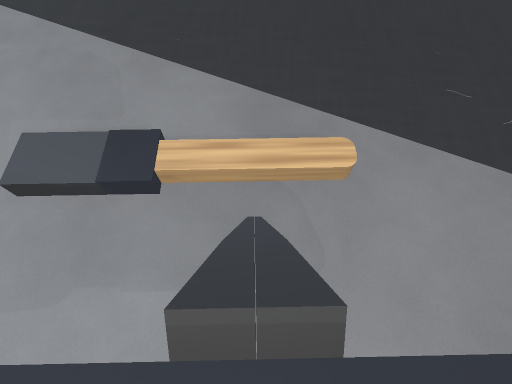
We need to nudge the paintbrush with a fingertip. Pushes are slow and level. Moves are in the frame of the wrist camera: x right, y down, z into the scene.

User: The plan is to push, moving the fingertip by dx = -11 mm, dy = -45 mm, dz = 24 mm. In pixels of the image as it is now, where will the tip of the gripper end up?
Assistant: [233, 137]

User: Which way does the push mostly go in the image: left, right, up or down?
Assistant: up

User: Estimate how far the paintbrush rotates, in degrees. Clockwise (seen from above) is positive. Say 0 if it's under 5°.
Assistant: -18
